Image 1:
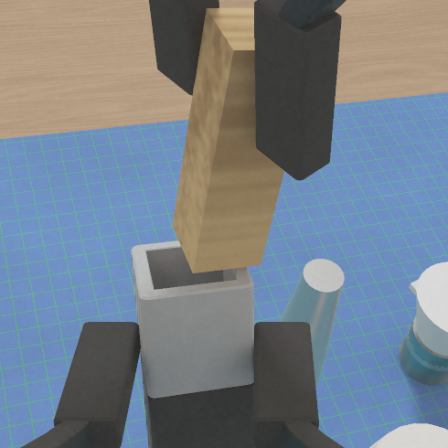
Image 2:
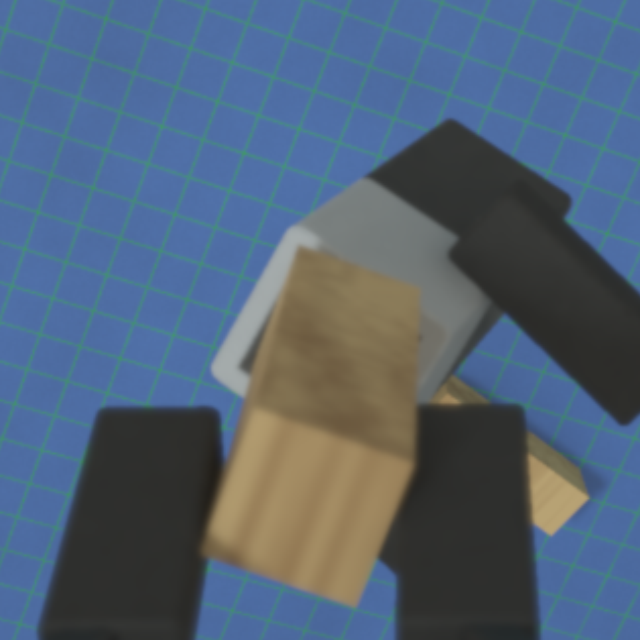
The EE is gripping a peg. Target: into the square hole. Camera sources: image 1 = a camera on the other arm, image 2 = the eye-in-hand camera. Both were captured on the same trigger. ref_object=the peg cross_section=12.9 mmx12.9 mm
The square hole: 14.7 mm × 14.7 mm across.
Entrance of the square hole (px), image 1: [189, 264]
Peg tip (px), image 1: [215, 245]
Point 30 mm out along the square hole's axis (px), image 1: [181, 107]
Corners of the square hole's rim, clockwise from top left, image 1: [145, 249], [222, 241], [237, 279], [153, 289]
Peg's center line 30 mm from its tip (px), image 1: [244, 106]
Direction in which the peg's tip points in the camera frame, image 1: [-0.18, 0.76, 0.62]
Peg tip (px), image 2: [337, 323]
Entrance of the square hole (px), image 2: [327, 353]
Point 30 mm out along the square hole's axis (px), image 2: [207, 463]
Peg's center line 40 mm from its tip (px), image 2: [309, 489]
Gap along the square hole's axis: 3 mm
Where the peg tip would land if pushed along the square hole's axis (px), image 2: [348, 314]
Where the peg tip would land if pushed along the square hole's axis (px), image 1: [216, 260]

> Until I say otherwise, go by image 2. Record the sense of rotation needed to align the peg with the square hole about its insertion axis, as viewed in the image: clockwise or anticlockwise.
clockwise

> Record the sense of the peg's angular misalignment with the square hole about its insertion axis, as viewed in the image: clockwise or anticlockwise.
anticlockwise

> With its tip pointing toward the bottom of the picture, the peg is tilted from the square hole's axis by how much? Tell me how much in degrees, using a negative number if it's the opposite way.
-1

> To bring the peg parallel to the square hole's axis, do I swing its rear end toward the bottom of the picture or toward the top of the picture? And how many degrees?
Up, 1°

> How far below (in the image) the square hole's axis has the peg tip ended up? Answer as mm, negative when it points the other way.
-4

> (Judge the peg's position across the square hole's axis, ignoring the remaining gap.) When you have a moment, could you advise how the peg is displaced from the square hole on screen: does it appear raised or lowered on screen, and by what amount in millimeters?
Raised, 4 mm

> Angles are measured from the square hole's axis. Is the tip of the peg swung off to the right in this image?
No.

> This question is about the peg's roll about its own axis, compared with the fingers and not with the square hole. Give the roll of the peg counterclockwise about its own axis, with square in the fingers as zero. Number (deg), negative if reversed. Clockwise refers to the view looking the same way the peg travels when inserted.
-21

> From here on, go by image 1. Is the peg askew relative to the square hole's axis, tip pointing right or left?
Left

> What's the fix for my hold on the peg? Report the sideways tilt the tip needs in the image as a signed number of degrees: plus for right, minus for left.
10°
